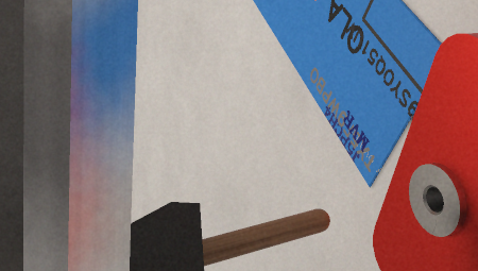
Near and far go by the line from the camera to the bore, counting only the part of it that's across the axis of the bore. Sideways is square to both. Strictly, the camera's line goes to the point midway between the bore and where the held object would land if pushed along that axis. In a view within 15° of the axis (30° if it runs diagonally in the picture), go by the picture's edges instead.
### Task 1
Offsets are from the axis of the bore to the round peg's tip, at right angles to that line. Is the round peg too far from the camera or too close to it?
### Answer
Too far from the camera, by 0.8 mm.

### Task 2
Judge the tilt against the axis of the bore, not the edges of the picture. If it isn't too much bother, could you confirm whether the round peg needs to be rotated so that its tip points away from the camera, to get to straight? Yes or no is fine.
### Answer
Yes

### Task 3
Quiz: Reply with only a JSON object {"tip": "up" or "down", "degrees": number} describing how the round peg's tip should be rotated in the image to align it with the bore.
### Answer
{"tip": "down", "degrees": 4}

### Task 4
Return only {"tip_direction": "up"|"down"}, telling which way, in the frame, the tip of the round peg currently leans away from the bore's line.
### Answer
{"tip_direction": "up"}

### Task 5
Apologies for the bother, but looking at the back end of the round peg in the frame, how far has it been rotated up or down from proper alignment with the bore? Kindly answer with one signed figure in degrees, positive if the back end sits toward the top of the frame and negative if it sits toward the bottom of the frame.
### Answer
-4°
